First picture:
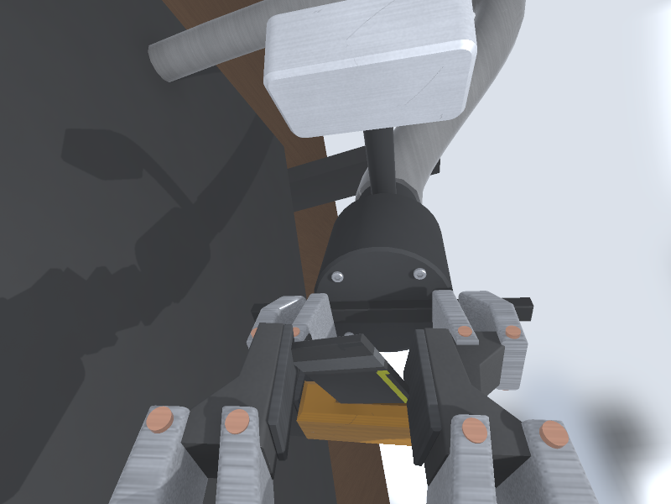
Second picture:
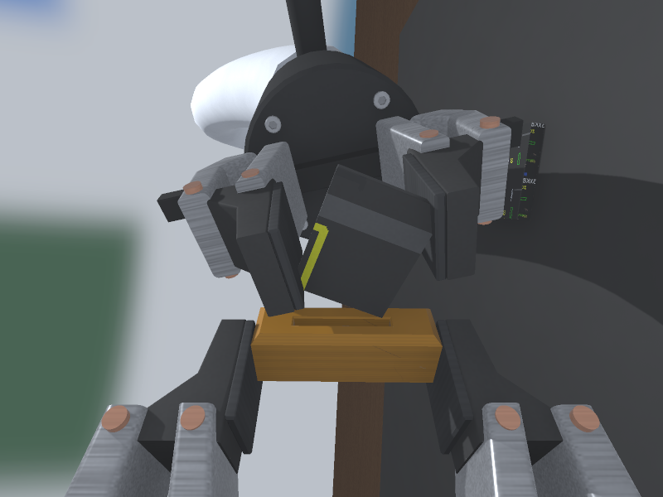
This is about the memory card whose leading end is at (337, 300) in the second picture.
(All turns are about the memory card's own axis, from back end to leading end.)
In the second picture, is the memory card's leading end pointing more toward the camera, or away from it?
Away
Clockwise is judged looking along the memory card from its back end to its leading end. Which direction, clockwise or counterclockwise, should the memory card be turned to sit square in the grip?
Counterclockwise
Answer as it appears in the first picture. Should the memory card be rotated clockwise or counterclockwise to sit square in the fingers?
Counterclockwise
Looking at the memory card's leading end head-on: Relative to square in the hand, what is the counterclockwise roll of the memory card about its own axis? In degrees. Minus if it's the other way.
12
